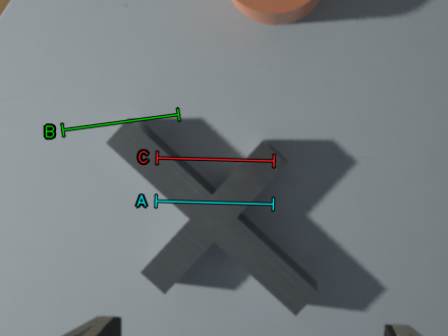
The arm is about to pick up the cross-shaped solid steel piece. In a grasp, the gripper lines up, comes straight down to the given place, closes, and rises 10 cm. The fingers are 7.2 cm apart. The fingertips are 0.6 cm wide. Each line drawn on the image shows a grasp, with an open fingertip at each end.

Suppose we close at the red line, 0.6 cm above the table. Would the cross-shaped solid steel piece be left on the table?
Yes.
